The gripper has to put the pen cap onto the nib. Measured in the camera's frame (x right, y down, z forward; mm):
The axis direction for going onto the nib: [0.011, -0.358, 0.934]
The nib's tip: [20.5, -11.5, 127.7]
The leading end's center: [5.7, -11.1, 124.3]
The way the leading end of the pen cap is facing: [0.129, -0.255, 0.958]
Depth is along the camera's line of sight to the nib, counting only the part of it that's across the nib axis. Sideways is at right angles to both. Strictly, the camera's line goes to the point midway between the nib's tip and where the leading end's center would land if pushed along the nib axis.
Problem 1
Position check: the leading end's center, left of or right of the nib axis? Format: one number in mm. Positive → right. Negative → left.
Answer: -13.6
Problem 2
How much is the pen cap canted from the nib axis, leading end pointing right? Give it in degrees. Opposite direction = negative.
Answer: 4
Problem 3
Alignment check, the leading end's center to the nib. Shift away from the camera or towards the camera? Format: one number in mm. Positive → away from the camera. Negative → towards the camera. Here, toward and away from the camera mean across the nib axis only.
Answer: 5.6
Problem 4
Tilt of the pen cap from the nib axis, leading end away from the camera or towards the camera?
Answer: away
